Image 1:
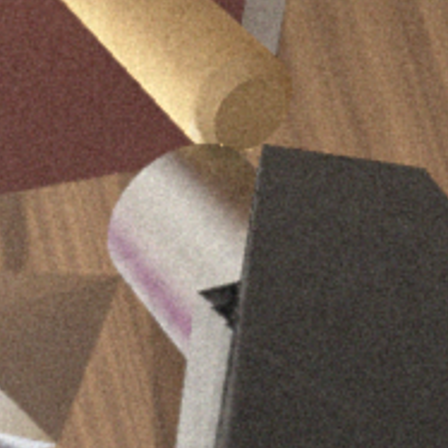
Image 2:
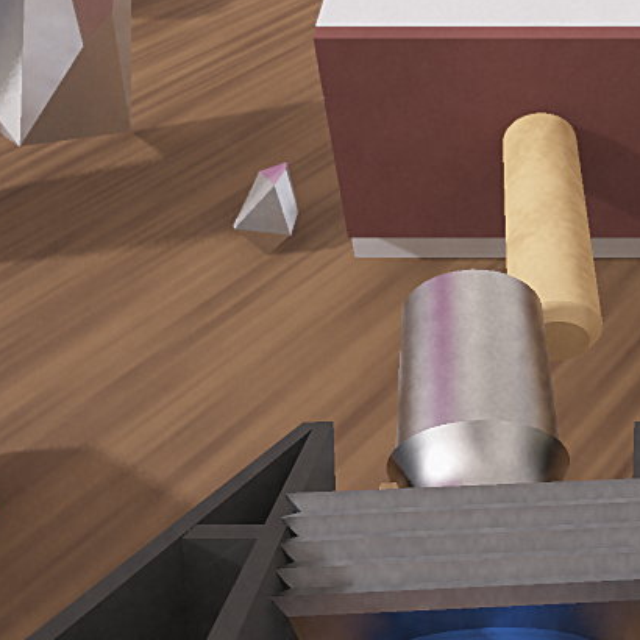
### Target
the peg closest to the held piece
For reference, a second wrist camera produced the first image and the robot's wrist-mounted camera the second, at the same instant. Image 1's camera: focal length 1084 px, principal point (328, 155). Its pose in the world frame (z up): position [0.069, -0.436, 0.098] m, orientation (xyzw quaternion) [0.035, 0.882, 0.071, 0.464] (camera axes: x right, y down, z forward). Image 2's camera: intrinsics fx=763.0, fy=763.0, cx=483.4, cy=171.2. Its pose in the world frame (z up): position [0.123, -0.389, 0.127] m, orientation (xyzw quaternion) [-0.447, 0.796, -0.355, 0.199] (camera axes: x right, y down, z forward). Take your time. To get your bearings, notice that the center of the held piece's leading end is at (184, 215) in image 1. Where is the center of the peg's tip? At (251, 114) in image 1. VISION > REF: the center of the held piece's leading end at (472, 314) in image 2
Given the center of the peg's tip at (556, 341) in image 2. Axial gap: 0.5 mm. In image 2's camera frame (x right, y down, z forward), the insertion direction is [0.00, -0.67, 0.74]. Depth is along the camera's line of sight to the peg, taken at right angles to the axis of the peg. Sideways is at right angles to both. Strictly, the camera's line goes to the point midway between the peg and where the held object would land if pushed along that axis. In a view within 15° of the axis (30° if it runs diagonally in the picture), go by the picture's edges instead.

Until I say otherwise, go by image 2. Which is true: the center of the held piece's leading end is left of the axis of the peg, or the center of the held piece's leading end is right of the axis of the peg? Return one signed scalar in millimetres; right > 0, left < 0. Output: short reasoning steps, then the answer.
Leading end at (472, 314), peg at (556, 341)
Gap along the axis ≈ 0.5 mm
Pushed straight on, it lands at (472, 310)
Its miss has a component of 82.9 px left
Scale that way ≈ 7.26 px/mm
Offset = 82.9 / 7.26 = 11.4 mm
Answer: -11.4
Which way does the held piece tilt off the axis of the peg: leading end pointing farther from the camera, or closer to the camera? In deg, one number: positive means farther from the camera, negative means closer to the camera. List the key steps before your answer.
Leading end at (472, 314)
30 mm back along its center line: (481, 545)
If it were straight, that would be at (469, 545)
The difference has a component of 0.5 px farther from the camera
At about 3.99 px/mm, that's 0.5 / 3.99 = 0.1 mm
Its rear end leans asin(0.1 / 30) = 0° that way
Answer: 0
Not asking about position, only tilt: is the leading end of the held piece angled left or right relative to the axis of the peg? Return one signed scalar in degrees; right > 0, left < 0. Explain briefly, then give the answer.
Leading end at (472, 314)
30 mm back along its center line: (481, 545)
If it were straight, that would be at (469, 545)
The difference has a component of 12.4 px right
At about 9.51 px/mm, that's 12.4 / 9.51 = 1.3 mm
Its rear end leans asin(1.3 / 30) = 2° that way, so its leading end points left
Answer: -2
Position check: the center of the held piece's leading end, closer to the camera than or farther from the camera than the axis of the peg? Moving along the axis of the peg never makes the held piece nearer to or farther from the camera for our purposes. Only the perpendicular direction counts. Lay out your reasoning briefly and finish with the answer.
Image 2: leading end at (472, 314), peg at (556, 341)
Image 1: leading end at (184, 215), peg at (251, 114)
Let g be the gap along the axis, d the offset away from image 2's camera, and s the offset to the right in image 2
s ≈ -11.4 mm
In image 2 it looks -4.3 mm out along the axis: 0.82 g + 0.58 d + 0.04 s = -4.3
In image 1 it looks 13.3 mm across the axis (down is positive): -0.73 d - 0.68 s = 13.3
Solving: g = 0.7 mm, d = -7.6 mm
Answer: closer
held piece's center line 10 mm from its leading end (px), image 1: (228, 264)
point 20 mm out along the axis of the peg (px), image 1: (353, 214)
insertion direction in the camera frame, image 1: [-0.55, -0.52, 0.65]
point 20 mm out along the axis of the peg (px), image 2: (568, 479)
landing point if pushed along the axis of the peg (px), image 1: (182, 213)
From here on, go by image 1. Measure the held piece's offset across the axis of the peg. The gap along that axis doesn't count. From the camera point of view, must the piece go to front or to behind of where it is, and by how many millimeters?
To front, 4.1 mm
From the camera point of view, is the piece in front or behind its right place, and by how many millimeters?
Behind, 4.1 mm
